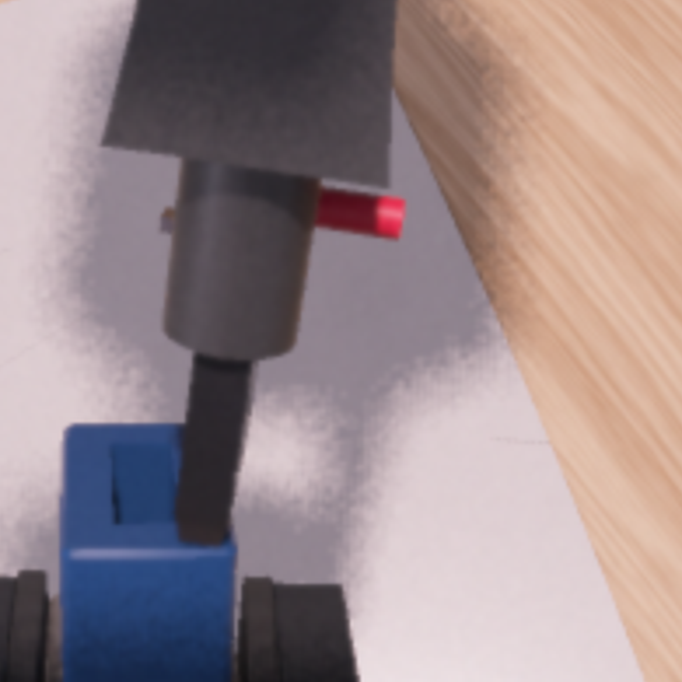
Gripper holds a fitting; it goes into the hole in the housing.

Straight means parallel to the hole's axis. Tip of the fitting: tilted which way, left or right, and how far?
5° to the left
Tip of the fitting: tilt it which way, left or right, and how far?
5° to the right
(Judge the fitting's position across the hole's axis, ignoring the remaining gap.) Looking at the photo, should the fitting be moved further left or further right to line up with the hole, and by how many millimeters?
Further left, 4.4 mm
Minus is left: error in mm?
4.4 mm
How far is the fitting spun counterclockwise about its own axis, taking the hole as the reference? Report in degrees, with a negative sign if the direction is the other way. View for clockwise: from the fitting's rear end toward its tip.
-12
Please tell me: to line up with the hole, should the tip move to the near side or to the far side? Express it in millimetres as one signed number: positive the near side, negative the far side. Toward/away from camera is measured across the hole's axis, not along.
-4.9
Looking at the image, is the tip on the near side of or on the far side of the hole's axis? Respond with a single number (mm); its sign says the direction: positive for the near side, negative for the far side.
4.9
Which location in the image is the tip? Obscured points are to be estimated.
x=207, y=513
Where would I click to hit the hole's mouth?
x=143, y=480
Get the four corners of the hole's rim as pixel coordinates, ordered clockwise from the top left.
x=110, y=442, x=170, y=442, x=180, y=523, x=113, y=524
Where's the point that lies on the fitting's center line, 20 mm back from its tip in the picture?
x=245, y=228
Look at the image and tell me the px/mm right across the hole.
14.3
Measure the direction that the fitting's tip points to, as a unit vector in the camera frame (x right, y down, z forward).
[-0.11, 0.88, 0.46]
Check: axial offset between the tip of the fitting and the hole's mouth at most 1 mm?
yes
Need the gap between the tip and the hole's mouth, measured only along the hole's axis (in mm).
0.3 mm
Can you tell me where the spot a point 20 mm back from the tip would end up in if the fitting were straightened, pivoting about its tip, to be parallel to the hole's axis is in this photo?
x=217, y=226
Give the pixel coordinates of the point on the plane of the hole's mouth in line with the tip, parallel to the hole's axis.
x=206, y=517
